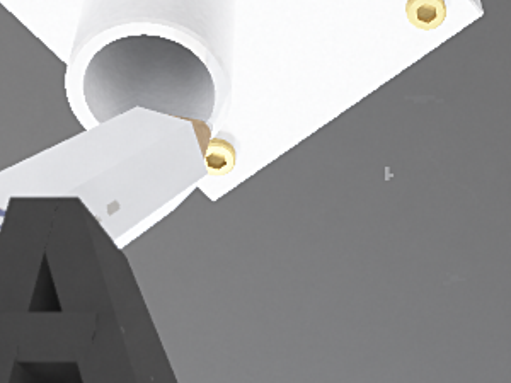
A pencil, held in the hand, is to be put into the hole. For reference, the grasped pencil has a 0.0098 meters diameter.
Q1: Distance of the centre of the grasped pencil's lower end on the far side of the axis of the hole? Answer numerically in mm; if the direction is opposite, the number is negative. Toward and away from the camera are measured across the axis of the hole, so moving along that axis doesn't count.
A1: 2.9
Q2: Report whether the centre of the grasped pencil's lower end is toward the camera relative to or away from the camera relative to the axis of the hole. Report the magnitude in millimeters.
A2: 2.9 mm away
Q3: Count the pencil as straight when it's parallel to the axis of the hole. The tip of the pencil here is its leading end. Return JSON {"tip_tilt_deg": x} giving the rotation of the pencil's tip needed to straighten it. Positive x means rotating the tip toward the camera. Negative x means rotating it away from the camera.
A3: {"tip_tilt_deg": 18}
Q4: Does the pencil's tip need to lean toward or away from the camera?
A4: It needs to lean toward the camera.
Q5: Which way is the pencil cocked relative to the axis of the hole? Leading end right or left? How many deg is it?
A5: 15 deg right
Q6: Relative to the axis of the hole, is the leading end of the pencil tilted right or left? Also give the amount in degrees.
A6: 15 deg right
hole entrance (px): x=149, y=91
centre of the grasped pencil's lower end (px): x=208, y=126
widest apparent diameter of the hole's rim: 134 px
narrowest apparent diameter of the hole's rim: 110 px
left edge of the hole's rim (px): x=82, y=82
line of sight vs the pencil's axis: 19 deg
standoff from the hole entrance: 0.3 mm
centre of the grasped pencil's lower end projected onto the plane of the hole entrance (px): x=208, y=124
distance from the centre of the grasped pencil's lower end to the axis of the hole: 6.6 mm
